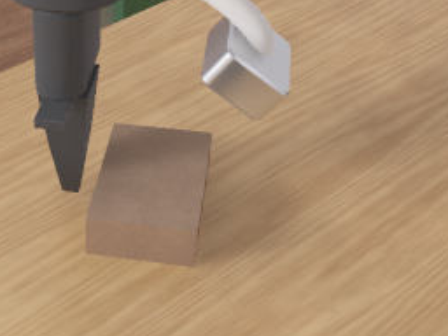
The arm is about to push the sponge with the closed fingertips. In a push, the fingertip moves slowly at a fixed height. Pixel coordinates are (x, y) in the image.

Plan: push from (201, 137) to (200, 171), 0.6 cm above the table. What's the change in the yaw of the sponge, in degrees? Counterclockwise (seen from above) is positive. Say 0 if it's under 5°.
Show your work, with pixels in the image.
In the image, it goes mostly down.
The center of mass is at (151, 190). Projected to the push's height, it's at (151, 200).
The push's line passes right of the center of mass.
Pushing down, right of the center of mass, turns it clockwise.
Answer: -8
